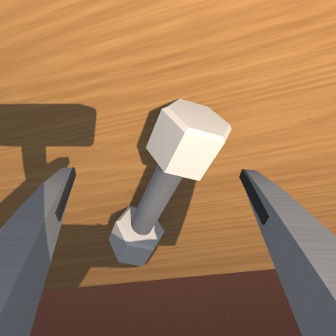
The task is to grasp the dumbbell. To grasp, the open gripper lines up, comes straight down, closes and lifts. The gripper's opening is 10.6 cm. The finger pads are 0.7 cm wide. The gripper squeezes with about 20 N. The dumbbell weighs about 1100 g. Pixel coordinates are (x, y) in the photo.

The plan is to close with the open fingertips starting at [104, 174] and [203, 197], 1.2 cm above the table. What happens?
It's held firmly, and lifts cleanly.
